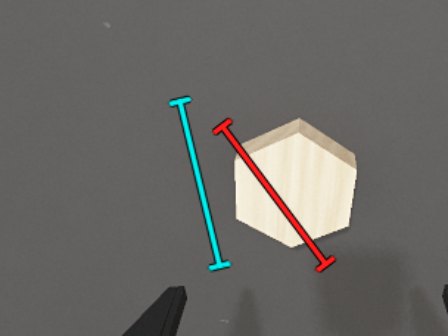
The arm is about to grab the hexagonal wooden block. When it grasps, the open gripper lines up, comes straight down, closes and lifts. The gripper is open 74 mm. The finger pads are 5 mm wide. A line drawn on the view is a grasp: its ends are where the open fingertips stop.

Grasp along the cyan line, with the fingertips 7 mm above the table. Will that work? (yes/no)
no
